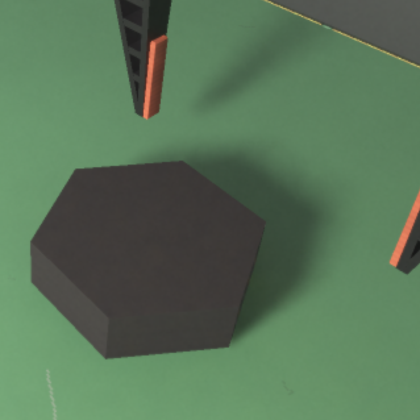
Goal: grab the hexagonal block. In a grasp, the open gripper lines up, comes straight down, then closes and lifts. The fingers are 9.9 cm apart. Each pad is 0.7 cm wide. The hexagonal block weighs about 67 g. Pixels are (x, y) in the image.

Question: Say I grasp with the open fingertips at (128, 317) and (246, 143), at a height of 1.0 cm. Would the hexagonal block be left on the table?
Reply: Yes
